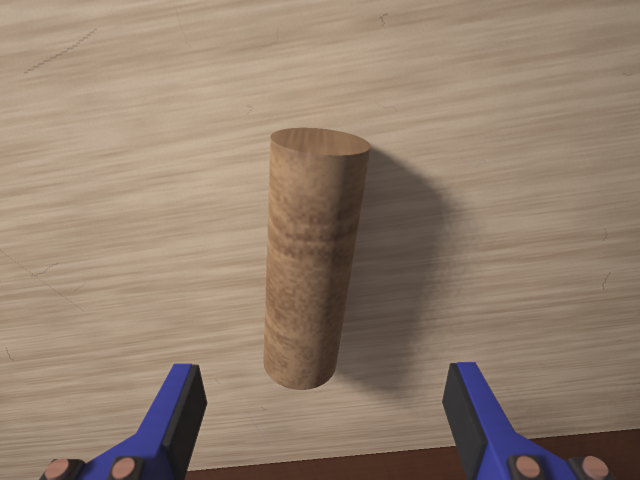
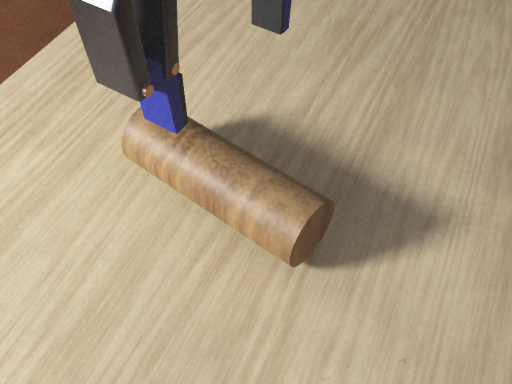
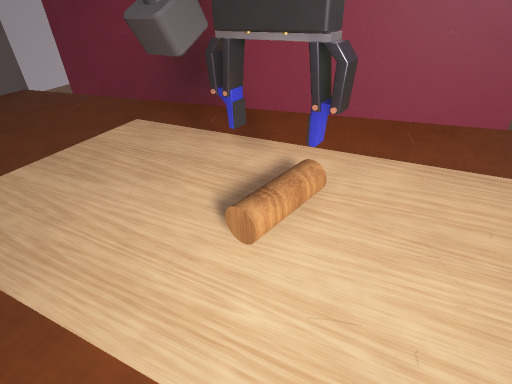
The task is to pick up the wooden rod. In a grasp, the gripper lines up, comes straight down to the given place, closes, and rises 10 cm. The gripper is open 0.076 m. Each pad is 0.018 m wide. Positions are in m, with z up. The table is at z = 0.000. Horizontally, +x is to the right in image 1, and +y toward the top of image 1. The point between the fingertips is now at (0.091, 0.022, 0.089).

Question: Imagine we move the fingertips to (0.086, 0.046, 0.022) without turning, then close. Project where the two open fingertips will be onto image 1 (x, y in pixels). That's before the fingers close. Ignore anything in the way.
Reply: (224, 221) and (399, 220)

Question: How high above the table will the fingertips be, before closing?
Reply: 0.022 m

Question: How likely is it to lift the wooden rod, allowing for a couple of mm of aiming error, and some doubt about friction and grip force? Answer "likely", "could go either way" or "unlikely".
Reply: likely
